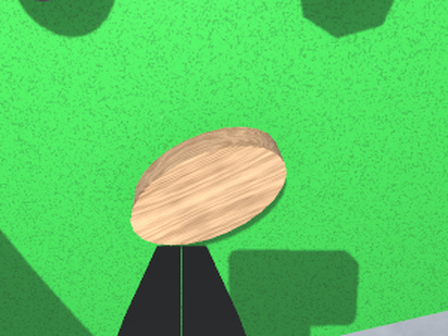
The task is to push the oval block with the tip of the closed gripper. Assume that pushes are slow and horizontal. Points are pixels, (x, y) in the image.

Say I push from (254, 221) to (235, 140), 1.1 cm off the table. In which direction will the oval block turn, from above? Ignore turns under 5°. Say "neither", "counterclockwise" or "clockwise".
counterclockwise
